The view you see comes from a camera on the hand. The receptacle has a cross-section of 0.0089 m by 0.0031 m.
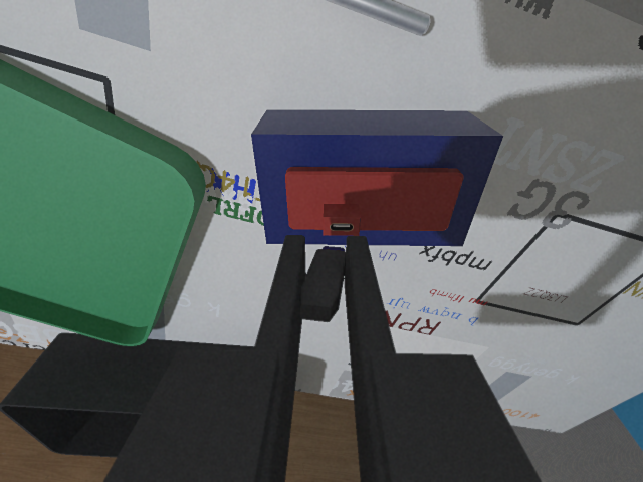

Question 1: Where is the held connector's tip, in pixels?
(333, 249)

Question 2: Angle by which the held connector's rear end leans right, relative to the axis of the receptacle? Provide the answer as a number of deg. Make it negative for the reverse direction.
-7

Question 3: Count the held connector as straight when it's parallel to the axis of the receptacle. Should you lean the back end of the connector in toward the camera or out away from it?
away

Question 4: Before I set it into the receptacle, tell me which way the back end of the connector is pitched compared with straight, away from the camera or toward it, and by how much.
Toward the camera by 15°

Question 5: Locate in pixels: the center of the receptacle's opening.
(341, 227)

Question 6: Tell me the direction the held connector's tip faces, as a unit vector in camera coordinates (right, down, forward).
[0.15, -0.38, 0.91]

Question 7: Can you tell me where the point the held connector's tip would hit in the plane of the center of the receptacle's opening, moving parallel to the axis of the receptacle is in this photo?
(333, 227)

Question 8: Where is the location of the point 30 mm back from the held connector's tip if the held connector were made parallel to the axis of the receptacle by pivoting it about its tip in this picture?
(335, 315)

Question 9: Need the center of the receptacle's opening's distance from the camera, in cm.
11.9 cm
